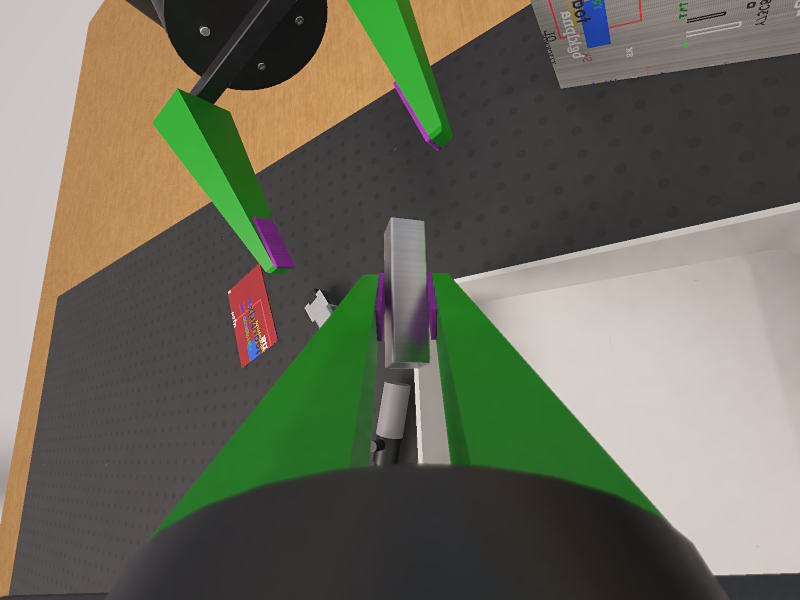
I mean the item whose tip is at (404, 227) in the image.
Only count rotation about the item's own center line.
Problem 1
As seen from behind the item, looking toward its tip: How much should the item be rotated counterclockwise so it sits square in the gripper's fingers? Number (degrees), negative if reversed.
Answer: 15

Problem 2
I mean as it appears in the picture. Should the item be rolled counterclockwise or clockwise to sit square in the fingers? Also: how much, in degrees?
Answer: Counterclockwise, 15°

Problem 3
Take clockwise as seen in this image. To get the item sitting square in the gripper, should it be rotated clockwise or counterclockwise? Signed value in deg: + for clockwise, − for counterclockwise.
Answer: -15

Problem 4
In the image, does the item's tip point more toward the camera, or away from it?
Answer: Away
